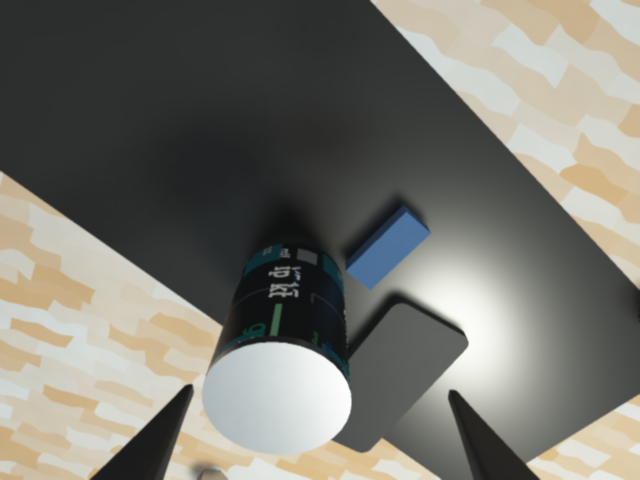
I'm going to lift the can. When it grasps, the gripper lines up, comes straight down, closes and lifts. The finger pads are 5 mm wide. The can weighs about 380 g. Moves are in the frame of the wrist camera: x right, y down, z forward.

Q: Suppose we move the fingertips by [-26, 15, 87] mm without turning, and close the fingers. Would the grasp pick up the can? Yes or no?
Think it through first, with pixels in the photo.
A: Open fingertips: [191, 363] and [356, 367]
Their height above the table: 81 mm
Way in: clear.
The fingers overlap it by 29 mm from their tips.
Width at the pads: 73 mm
Once gripped, the pads press on it head-on.
Weight: about 380 g
Center of mass: [285, 334], 2 mm horizontally from the middle of where it's gripped
The pads can hold that.
Answer: Yes
